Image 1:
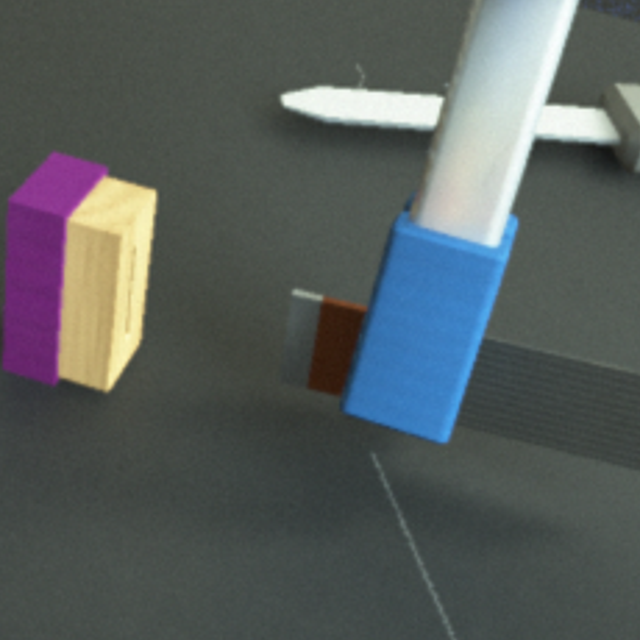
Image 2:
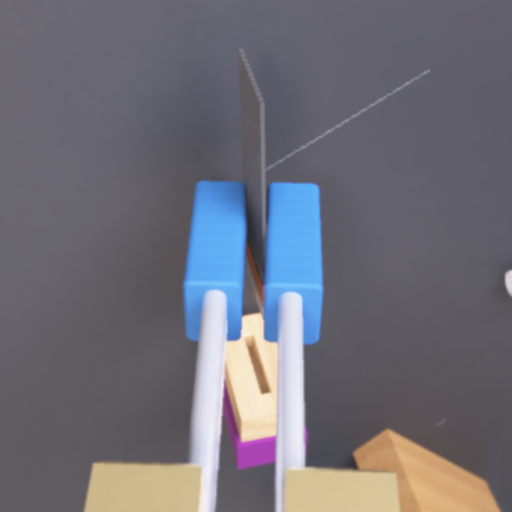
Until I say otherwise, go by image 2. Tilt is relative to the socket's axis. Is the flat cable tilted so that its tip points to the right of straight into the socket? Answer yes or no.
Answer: yes
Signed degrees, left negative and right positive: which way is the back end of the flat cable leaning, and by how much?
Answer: -2°
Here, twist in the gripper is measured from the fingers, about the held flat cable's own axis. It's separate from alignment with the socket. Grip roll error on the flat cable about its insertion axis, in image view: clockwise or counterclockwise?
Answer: counterclockwise
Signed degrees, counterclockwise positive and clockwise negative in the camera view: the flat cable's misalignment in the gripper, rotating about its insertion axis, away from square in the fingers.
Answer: 15°
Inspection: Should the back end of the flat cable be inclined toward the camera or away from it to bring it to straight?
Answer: The back end should be inclined 3° away from the camera.
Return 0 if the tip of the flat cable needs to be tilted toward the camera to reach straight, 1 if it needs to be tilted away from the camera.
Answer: 0
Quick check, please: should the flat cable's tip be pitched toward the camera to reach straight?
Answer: Yes
